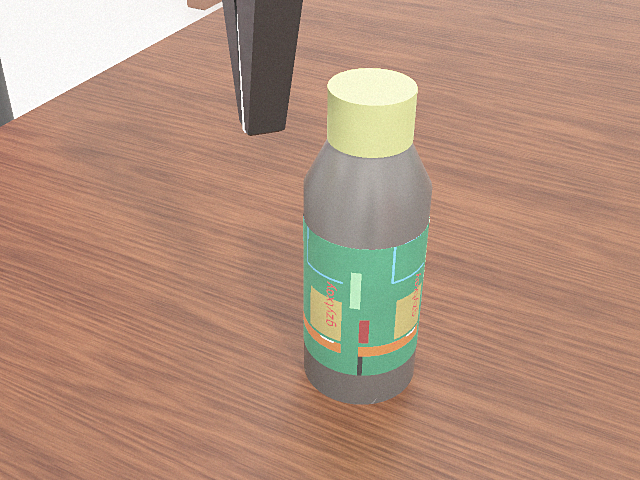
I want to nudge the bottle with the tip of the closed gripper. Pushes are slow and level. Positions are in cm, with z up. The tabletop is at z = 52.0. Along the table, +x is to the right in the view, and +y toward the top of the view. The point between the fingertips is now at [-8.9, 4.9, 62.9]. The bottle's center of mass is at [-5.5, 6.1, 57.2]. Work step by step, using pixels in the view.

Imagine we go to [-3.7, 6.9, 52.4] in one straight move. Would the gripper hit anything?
Path of the gripper's tip: [262, 129] to [404, 343]
Height above the table: 10.9 cm to 0.4 cm
After 2.5 cm, a finger hits the bottle at [313, 179].
Answer: Yes.
